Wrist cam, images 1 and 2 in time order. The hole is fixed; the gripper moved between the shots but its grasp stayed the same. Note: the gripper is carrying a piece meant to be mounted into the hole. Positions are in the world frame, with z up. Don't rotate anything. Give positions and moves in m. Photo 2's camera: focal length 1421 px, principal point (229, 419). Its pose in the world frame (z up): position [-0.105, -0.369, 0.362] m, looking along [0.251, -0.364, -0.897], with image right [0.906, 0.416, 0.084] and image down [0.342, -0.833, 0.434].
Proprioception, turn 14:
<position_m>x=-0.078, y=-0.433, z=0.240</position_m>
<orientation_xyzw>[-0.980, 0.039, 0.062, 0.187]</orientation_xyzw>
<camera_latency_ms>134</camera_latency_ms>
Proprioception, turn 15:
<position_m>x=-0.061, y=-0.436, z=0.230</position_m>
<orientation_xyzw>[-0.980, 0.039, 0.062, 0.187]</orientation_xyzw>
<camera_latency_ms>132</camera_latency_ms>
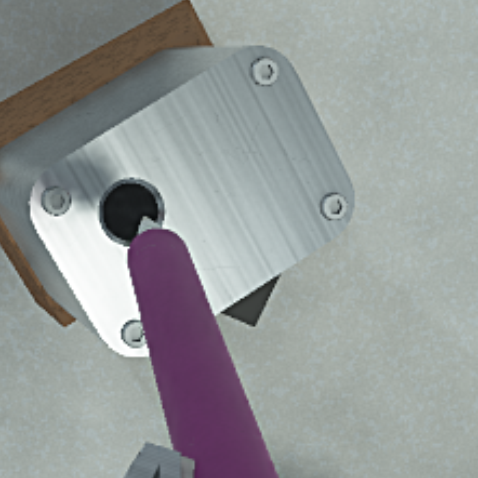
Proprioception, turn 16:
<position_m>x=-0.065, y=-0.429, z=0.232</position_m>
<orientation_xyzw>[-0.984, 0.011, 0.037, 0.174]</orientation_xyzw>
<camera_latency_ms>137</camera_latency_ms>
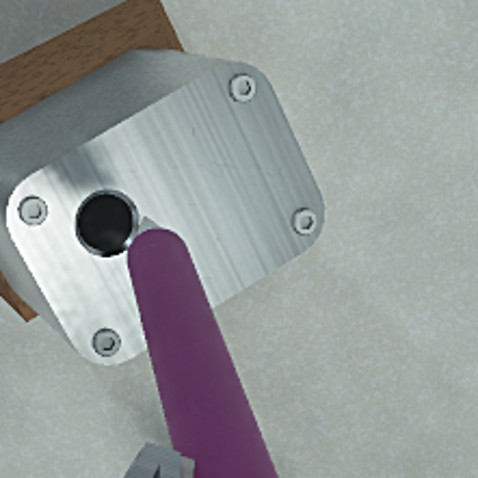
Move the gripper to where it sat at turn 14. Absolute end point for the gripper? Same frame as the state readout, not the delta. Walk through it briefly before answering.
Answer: Now at x=-0.065, y=-0.429, z=0.232
Move by x=-0.013, y=-0.004, z=0.008
x: -0.065 - 0.013 = -0.078
y: -0.429 - 0.004 = -0.433
z: 0.232 + 0.008 = 0.240
Answer: x=-0.078, y=-0.433, z=0.240
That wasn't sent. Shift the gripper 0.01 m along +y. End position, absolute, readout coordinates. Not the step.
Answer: x=-0.065, y=-0.419, z=0.232
